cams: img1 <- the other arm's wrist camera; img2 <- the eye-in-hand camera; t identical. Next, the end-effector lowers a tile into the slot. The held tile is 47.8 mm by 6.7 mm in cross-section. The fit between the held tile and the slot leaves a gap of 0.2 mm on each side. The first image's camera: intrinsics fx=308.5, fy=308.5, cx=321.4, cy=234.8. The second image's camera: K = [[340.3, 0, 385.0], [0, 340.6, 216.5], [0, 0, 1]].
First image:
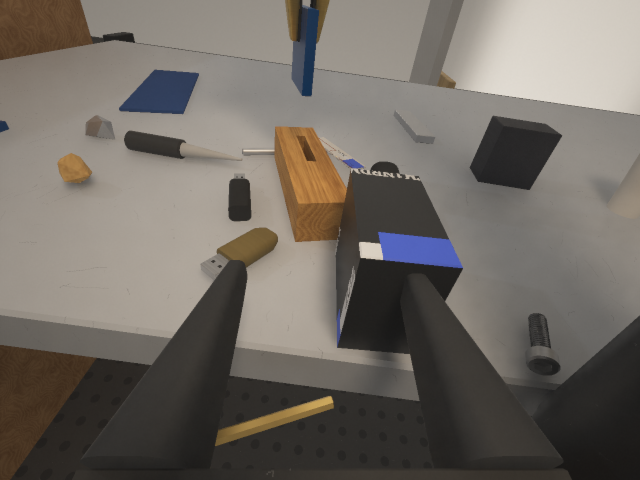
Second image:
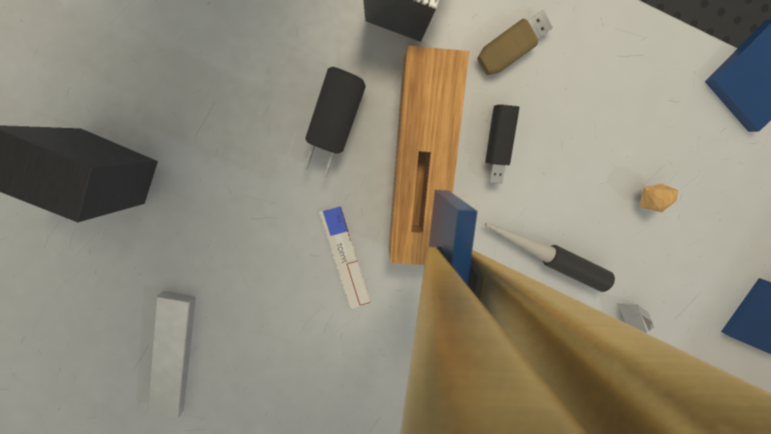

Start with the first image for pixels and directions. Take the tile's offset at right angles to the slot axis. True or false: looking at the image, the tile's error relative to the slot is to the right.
False
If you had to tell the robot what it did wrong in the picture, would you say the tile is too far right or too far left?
I'd say it's too far left.
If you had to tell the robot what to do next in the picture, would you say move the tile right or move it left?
I'd say move it right.
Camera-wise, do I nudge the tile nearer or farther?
nearer
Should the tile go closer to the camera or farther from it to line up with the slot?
Closer
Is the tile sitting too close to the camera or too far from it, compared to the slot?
Too far
